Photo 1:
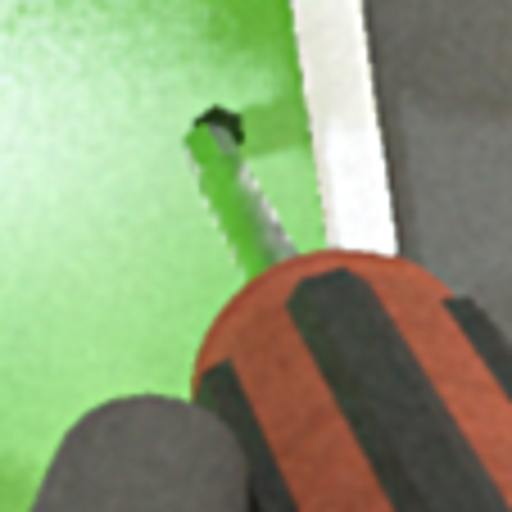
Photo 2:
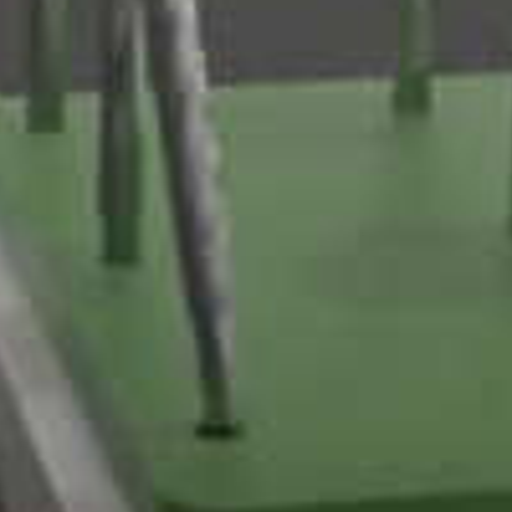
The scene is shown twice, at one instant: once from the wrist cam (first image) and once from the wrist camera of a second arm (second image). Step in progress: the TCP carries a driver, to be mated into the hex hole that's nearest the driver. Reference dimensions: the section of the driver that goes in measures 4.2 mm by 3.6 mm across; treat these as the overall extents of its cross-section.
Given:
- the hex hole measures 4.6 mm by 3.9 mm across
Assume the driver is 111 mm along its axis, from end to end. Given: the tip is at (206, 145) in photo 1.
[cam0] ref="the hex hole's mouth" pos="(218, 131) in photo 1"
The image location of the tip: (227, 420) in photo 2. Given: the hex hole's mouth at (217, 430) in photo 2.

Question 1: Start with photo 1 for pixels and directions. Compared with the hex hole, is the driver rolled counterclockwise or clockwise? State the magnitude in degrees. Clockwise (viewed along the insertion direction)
clockwise, 2 degrees
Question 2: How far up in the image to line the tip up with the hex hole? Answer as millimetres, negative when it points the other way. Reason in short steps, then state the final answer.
Tip at (206, 145), hex hole at (218, 131)
Gap along the axis ≈ 0.4 mm
Pushed straight in, it lands at (206, 144)
Its miss has a component of 12.8 px down in the image
Scale that way ≈ 12.27 px/mm
Offset = 12.8 / 12.27 = 1.0 mm
So: 1.0
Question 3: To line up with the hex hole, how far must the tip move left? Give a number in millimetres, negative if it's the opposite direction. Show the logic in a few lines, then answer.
Tip at (206, 145), hex hole at (218, 131)
Gap along the axis ≈ 0.4 mm
Pushed straight in, it lands at (206, 144)
Its miss has a component of 12.1 px left
Scale that way ≈ 12.57 px/mm
Offset = 12.1 / 12.57 = 1.0 mm
So: -1.0
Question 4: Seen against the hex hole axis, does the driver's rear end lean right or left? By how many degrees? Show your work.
Tip at (206, 145)
50 mm back along its center line: (313, 345)
If it were straight, that would be at (194, 312)
The difference has a component of 119.2 px right
At about 15.57 px/mm, that's 119.2 / 15.57 = 7.7 mm
Its rear end leans asin(7.7 / 50) = 9° that way, so its tip points left
So: right, 9 degrees
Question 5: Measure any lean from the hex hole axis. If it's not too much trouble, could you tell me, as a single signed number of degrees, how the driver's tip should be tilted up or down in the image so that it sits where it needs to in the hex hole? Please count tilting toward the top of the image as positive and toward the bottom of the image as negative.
-3°
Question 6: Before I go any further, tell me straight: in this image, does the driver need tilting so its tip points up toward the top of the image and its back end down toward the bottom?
No
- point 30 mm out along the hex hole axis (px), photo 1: (213, 221)
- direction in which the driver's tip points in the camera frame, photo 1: [-0.19, -0.28, 0.94]
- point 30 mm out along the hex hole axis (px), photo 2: (225, 80)
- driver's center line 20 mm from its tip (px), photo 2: (194, 190)
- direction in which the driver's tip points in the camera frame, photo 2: [0.14, 0.93, 0.34]
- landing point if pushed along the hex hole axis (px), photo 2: (227, 425)
